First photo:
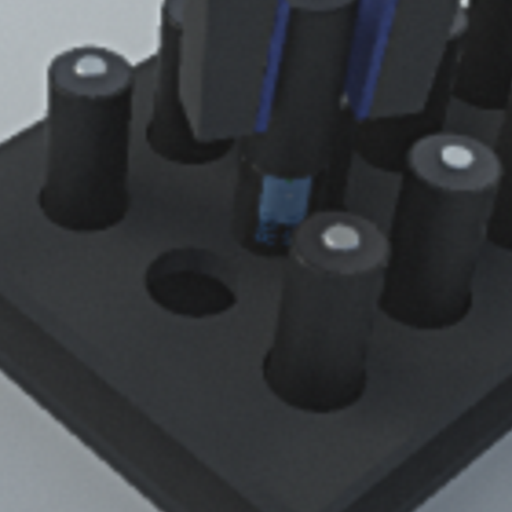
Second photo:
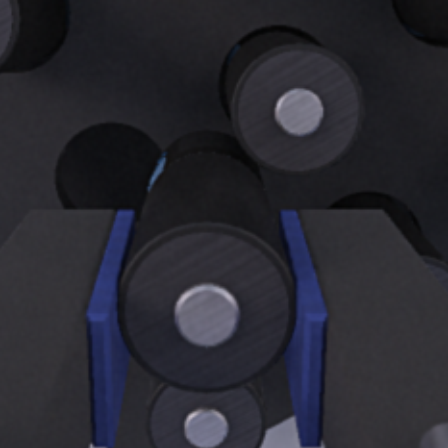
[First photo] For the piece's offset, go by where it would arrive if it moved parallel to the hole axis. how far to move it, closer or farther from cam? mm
closer, 6.3 mm

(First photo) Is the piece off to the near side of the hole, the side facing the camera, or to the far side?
far

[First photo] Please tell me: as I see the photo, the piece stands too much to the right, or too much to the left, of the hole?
Too much to the right
